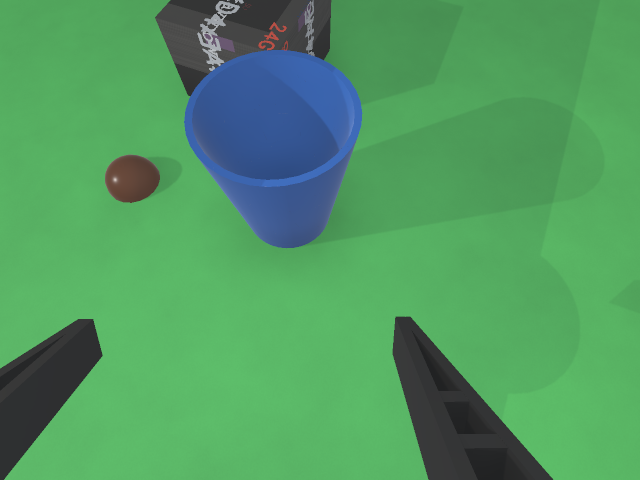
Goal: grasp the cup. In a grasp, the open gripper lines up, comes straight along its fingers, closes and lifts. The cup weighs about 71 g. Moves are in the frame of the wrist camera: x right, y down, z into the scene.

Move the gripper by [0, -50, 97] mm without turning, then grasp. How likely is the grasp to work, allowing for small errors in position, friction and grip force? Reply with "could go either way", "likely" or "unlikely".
could go either way
